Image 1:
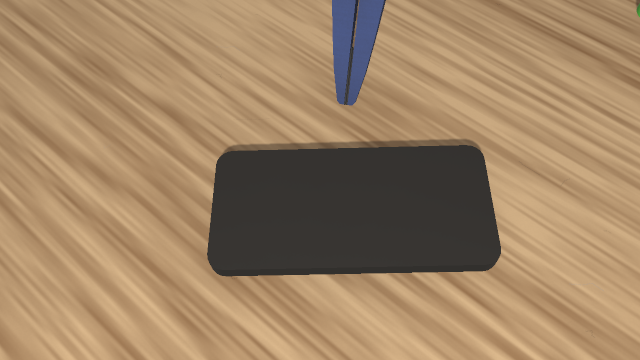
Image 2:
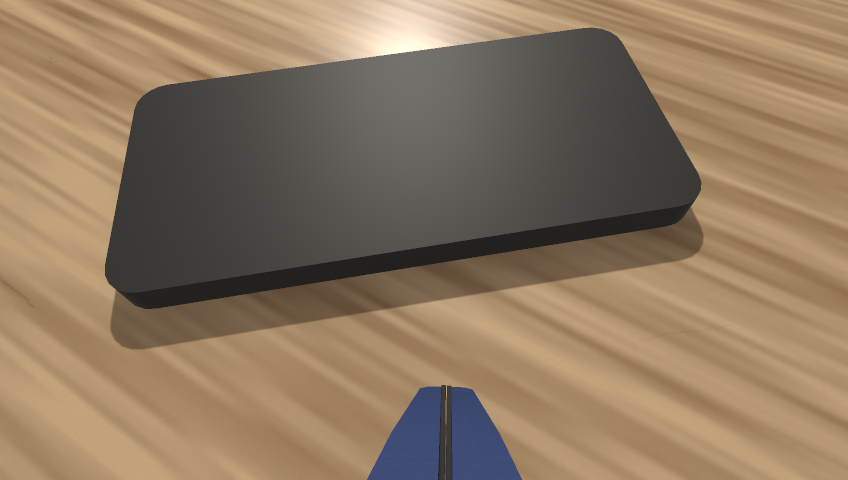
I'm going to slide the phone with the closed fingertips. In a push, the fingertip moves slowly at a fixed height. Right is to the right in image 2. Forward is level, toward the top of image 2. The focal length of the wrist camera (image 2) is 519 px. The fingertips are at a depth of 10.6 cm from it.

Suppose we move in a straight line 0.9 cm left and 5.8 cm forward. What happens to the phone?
It slides along with almost no turn.

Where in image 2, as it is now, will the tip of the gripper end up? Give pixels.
(406, 176)

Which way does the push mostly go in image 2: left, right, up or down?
up

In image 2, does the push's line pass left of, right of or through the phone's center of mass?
Through it

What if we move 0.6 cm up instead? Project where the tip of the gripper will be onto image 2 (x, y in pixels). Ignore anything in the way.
(446, 386)
